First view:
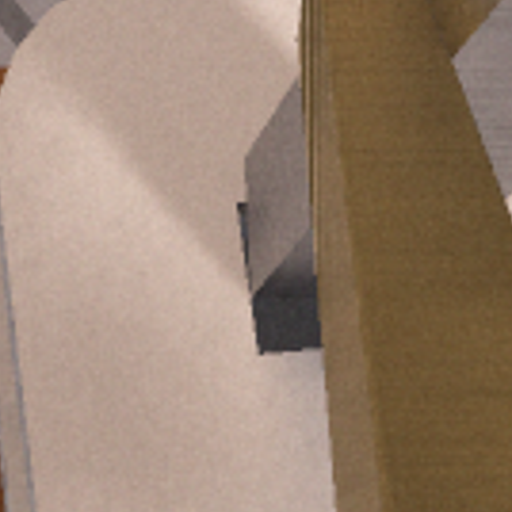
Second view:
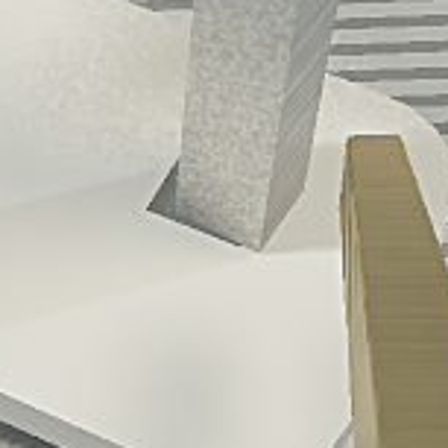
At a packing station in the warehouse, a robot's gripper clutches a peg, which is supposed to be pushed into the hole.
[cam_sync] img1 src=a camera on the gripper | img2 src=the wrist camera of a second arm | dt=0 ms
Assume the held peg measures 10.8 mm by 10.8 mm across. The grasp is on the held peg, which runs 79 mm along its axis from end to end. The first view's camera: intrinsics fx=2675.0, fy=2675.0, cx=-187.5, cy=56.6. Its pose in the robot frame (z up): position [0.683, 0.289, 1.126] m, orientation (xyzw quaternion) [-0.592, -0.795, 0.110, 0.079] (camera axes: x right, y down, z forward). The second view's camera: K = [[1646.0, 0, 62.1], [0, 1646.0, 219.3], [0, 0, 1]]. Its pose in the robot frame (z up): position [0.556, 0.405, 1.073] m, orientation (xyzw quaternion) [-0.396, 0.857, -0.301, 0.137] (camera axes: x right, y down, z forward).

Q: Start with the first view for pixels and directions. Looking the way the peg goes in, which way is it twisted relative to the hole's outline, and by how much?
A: Clockwise, 5.6°
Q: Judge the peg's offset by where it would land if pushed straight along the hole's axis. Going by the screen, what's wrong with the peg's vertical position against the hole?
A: It's high
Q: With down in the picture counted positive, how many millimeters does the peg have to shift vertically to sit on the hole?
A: 3.2 mm
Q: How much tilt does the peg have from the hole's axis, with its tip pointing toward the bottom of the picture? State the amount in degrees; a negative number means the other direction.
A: 0.0
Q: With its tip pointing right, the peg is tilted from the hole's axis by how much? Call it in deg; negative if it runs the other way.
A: 0.0
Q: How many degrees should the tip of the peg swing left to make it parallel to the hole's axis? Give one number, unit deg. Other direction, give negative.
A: 0.0
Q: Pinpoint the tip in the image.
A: x=318, y=228
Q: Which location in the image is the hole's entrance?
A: x=324, y=270
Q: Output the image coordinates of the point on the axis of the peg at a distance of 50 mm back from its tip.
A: x=473, y=47
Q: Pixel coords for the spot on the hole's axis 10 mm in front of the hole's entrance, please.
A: x=349, y=243
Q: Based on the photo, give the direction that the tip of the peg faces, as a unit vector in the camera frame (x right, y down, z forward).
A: [0.00, 0.27, 0.96]
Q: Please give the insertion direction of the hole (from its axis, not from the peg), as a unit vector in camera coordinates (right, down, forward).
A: [0.00, 0.27, 0.96]
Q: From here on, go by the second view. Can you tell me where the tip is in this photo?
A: x=239, y=202
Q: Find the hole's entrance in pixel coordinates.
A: x=213, y=192
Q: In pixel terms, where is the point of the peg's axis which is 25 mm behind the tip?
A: x=260, y=47
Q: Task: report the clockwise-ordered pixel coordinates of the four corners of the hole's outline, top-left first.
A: x=188, y=141, x=280, y=176, x=240, y=247, x=145, y=209
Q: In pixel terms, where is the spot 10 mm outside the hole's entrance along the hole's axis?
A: x=220, y=134
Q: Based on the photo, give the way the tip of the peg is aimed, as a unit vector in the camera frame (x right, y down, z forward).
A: [0.00, 0.62, 0.78]
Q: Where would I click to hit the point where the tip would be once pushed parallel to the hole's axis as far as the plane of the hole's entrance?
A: x=239, y=203
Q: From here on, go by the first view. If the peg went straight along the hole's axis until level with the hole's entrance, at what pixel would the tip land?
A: x=318, y=228
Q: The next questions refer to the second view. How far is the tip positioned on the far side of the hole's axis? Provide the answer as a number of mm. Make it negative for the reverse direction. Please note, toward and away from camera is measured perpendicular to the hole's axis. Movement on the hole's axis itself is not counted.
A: -1.0
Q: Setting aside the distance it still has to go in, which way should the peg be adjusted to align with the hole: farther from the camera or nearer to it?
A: Farther
